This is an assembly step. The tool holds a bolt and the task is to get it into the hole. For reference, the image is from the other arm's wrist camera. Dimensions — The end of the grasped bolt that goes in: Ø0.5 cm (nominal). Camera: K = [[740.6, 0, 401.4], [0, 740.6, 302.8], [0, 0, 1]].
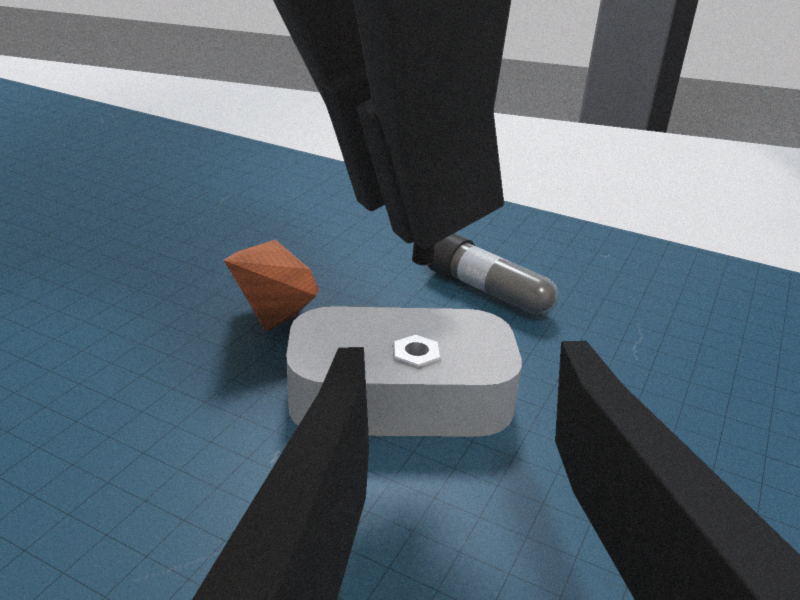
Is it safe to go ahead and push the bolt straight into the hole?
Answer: Yes. It's lined up and straight, so slide it straight in.
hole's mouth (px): (416, 348)
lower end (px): (422, 260)
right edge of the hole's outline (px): (429, 349)
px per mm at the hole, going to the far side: 2.3
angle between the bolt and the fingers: 21°
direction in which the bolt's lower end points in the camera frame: [-0.08, 0.86, 0.50]
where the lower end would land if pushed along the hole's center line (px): (415, 348)
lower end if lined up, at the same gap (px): (423, 260)
